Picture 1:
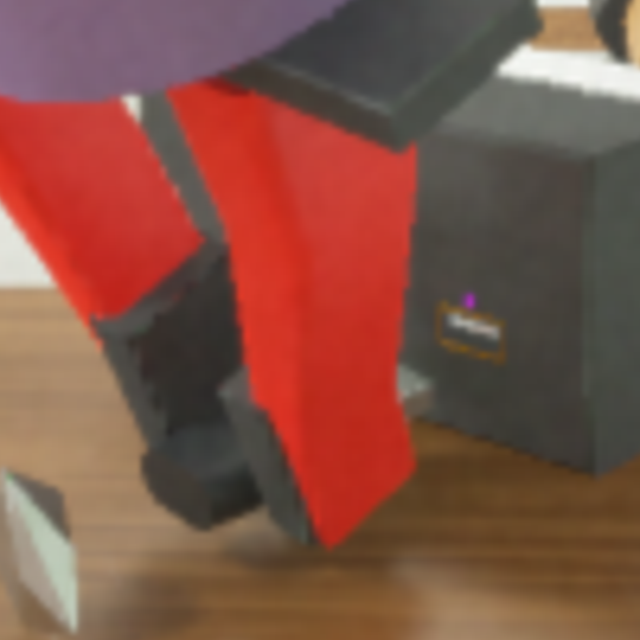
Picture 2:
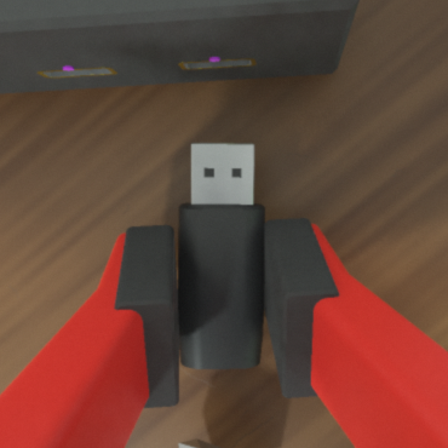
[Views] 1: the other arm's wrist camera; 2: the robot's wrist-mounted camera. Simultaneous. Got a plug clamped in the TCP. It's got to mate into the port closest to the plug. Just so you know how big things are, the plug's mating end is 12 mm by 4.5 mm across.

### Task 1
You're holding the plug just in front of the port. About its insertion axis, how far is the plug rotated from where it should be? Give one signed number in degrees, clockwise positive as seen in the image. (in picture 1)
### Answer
+9°
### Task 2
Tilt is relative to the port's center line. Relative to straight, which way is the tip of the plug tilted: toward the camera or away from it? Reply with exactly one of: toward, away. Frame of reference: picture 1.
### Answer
toward
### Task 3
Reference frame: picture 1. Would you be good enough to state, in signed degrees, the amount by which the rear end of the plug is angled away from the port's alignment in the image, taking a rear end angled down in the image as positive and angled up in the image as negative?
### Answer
+2°
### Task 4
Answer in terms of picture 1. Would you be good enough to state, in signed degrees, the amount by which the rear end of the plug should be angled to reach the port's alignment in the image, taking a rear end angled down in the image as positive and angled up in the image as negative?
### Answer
-2°
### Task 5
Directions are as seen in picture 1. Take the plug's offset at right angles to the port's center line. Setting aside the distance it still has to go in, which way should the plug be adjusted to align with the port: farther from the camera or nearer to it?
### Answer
Nearer
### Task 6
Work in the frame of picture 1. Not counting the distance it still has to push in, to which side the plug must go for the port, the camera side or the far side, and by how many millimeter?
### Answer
To the camera side, 2 mm.
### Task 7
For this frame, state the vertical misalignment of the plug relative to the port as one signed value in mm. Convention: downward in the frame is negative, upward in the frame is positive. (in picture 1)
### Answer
-3 mm
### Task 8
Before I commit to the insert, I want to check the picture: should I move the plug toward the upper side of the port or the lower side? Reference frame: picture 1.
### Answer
Move it toward the upper side in the picture.
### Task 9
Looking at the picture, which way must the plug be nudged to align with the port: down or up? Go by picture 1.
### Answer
Up
